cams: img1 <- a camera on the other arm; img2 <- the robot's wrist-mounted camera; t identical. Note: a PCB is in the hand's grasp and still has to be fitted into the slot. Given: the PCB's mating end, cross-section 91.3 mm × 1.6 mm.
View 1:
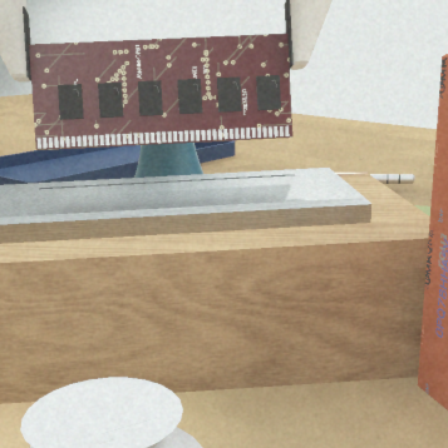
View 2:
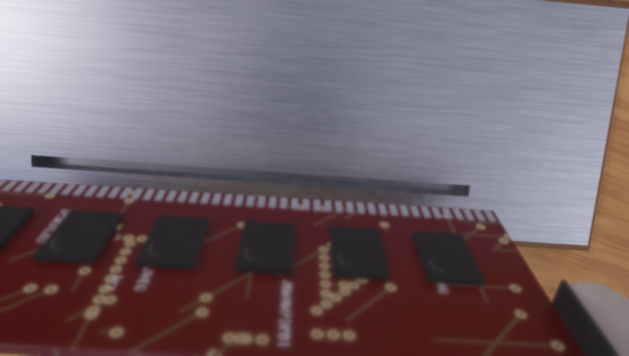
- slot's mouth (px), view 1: (167, 181)
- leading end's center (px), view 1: (165, 143)
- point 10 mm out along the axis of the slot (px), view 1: (166, 153)
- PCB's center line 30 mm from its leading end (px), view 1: (160, 58)
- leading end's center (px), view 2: (249, 198)
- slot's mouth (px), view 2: (255, 176)
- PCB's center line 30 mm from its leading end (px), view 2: (224, 317)
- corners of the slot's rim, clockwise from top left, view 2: (38, 155), (463, 184), (462, 196), (38, 167)
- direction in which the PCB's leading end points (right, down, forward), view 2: [-0.01, -0.48, 0.88]
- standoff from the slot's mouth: 13 mm
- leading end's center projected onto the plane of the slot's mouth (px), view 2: (255, 185)
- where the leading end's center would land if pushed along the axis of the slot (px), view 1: (167, 180)
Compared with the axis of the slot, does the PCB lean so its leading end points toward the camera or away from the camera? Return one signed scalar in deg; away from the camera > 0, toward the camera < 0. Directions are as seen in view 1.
-19
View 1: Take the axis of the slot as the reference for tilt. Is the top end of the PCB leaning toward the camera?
No
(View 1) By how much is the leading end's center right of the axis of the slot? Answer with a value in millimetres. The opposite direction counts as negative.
0
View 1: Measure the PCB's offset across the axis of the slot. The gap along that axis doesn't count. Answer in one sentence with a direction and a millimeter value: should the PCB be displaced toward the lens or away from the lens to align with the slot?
It should be displaced 2 mm toward the lens.
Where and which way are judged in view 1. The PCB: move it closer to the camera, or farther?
Closer
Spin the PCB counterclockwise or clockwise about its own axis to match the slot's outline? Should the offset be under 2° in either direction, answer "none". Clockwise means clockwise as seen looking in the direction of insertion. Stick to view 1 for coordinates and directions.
none
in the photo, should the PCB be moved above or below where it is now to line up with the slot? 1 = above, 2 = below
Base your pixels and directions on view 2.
1
